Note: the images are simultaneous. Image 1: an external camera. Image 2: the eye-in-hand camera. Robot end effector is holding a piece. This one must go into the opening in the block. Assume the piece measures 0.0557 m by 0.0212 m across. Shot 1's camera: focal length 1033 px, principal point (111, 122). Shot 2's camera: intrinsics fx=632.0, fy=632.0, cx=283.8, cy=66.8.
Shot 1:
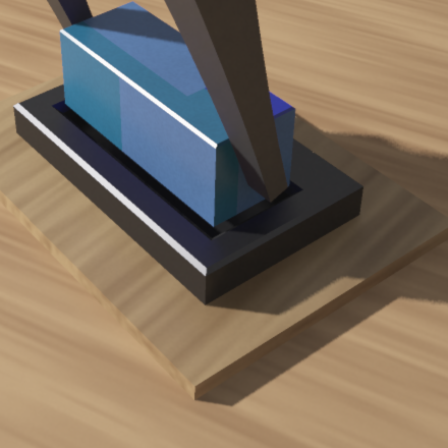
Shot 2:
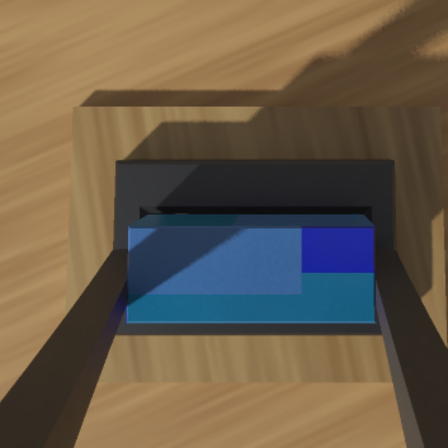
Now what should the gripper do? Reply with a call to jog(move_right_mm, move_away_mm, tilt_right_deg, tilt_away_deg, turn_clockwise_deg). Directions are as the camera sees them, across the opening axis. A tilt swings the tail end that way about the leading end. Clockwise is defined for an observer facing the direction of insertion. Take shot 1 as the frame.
jog(-0.2, -0.2, 0, 0, 0)
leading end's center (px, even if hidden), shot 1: (170, 144)
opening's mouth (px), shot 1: (169, 145)
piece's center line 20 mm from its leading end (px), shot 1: (170, 71)
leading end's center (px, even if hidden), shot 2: (255, 256)
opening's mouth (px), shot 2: (255, 257)
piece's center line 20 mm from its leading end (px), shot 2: (251, 272)
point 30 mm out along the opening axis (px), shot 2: (249, 284)
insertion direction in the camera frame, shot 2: [0.00, 0.11, 0.99]
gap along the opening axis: 0.2 mm
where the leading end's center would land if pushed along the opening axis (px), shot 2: (255, 256)
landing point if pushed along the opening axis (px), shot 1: (170, 144)

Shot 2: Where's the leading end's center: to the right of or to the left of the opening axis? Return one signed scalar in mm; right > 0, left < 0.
0.0

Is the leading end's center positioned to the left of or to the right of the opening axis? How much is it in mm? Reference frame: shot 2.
0.0 mm
